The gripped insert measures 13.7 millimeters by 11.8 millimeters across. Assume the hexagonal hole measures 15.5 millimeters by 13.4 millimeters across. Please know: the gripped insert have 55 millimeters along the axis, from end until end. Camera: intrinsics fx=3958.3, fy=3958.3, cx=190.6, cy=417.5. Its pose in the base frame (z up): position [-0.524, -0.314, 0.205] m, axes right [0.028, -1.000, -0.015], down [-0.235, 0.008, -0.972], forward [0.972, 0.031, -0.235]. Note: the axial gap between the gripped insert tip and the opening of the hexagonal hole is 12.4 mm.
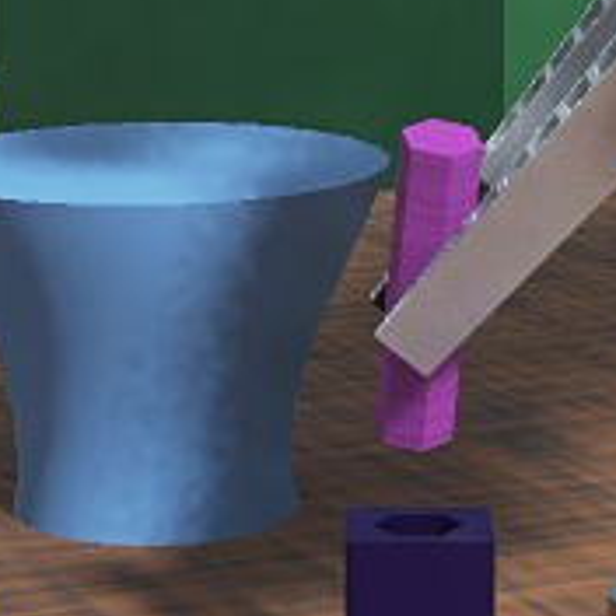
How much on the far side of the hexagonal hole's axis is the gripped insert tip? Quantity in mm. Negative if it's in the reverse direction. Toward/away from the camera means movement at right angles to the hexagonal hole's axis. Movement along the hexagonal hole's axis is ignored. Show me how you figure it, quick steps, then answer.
Tip at [412, 430], hexagonal hole at [418, 524]
Gap along the axis ≈ 12.4 mm
Pushed straight in, it lands at [412, 501]
Its miss has a component of 23.0 px further from the camera
Scale that way ≈ 1.54 px/mm
Offset = 23.0 / 1.54 = 14.9 mm
Final answer: +14.9
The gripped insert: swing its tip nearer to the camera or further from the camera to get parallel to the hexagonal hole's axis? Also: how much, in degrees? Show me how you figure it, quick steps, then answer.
If it were straight, the gripped insert would be seen about 76° from end-on
It's seen about 60° from end-on
Its top leans 76 - 60 = 16° nearer to the camera, so its tip points further from the camera
Final answer: 16° nearer
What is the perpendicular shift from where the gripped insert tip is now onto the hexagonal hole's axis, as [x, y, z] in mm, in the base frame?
[-14.9, -0.6, 0.0]
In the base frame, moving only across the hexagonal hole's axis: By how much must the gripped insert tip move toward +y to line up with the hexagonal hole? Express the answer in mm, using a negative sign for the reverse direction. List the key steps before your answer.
Move to the right ≈ 1.0 mm, along [-0.03, -1.00, 0.00]
Move further from the camera ≈ -14.9 mm, along [1.00, -0.03, 0.00]
y: 1.0 × -1.0 + -14.9 × -0.03 = -0.6 mm
Final answer: -0.6
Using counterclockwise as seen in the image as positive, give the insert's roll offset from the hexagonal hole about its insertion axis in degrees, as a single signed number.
-18
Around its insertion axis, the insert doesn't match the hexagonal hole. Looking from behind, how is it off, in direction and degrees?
Clockwise by 18°
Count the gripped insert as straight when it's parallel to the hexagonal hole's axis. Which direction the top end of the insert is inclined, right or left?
It is inclined to the right.
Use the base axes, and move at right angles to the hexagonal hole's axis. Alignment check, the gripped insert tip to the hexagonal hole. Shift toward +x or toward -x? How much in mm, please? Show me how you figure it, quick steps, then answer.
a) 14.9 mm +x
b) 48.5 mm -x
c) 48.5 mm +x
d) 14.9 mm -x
Move to the right ≈ 1.0 mm, along [-0.03, -1.00, 0.00]
Move further from the camera ≈ -14.9 mm, along [1.00, -0.03, 0.00]
x: 1.0 × -0.03 + -14.9 × 1.0 = -14.9 mm
Final answer: d
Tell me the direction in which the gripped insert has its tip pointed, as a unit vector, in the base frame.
[0.28, 0.08, -0.96]
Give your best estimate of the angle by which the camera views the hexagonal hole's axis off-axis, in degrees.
75
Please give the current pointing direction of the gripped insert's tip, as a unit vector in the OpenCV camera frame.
[-0.06, 0.86, 0.50]
